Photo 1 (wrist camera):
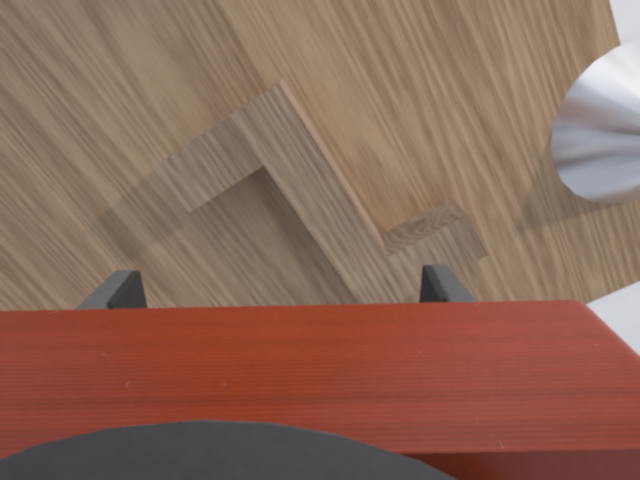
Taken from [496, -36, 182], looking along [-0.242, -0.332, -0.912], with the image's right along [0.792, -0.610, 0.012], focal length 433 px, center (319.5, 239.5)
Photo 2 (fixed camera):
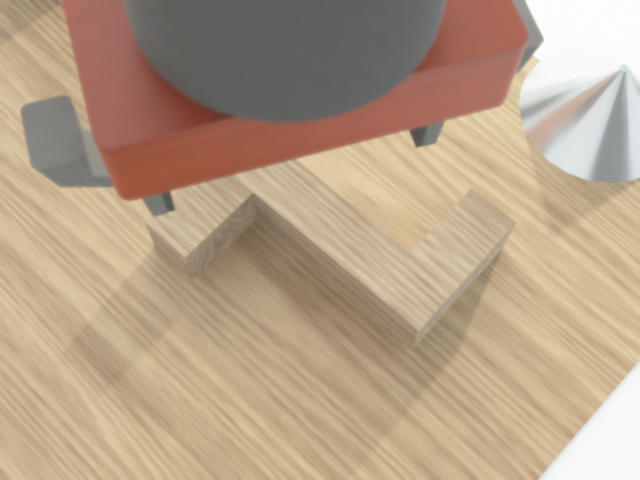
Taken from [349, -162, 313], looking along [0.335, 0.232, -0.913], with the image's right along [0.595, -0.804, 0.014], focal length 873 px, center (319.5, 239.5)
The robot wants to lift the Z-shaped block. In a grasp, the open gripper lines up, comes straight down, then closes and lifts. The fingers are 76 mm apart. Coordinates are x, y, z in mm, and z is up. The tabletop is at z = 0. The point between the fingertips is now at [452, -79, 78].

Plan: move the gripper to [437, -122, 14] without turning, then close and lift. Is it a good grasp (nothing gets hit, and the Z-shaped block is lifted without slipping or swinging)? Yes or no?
No

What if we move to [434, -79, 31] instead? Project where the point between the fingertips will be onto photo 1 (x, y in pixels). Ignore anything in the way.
[255, 250]

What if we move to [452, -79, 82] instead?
[282, 295]
